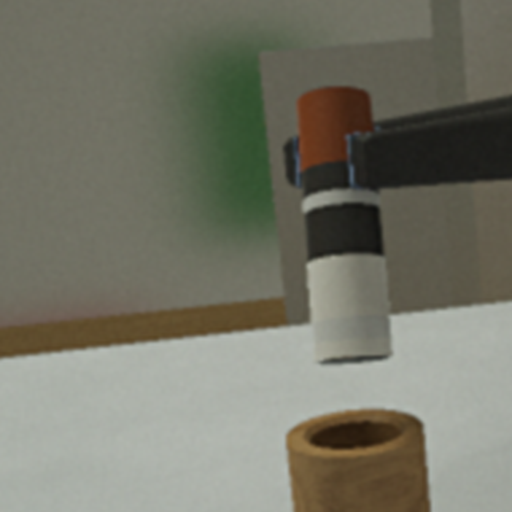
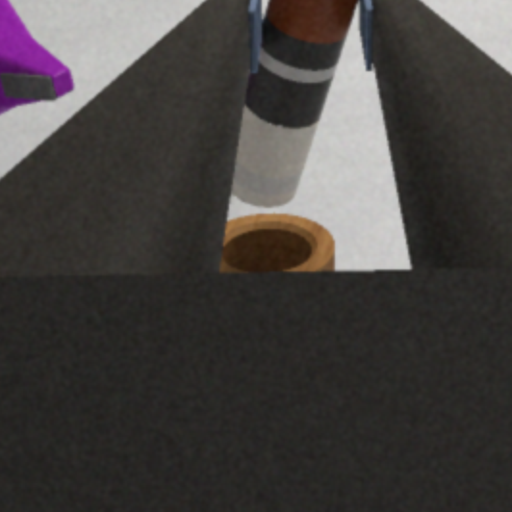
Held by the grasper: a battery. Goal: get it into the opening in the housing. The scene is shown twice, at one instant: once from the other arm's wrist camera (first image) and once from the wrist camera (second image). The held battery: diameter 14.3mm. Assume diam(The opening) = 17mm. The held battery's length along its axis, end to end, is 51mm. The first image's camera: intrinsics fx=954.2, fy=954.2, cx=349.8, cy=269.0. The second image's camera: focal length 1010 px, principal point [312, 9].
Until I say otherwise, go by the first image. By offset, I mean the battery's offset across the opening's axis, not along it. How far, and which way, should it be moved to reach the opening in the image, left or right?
1.1 mm left
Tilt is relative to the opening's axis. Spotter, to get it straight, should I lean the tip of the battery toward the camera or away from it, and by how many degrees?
Away from the camera, 20°
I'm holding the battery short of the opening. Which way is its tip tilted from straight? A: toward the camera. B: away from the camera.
A
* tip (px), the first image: [353, 360]
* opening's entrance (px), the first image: [354, 431]
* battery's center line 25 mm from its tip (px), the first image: [343, 226]
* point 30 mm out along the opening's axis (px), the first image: [339, 270]
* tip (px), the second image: [258, 182]
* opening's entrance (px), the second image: [266, 245]
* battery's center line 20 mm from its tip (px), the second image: [285, 94]
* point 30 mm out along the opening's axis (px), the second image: [261, 96]
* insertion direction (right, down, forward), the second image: [0.02, 0.96, 0.29]
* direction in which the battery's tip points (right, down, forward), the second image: [-0.26, 0.85, 0.47]
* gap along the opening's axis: 13.4 mm
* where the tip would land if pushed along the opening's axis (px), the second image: [260, 247]
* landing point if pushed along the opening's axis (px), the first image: [360, 431]
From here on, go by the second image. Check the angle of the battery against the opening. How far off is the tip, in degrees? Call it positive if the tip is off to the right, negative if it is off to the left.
-15°
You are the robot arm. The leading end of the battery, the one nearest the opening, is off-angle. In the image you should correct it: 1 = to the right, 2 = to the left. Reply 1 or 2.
1
